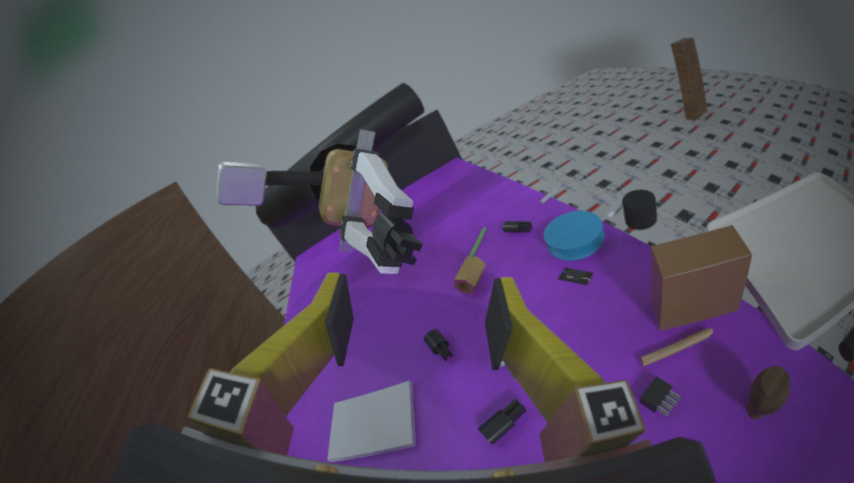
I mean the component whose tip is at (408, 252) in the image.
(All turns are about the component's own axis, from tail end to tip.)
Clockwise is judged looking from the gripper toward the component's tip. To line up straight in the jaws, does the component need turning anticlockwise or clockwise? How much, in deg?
Clockwise, 10°

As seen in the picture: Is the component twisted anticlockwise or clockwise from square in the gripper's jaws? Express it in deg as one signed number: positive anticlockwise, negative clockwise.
-10

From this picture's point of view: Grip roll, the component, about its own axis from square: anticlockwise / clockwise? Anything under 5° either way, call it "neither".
Clockwise

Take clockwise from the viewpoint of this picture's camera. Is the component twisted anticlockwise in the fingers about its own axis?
No
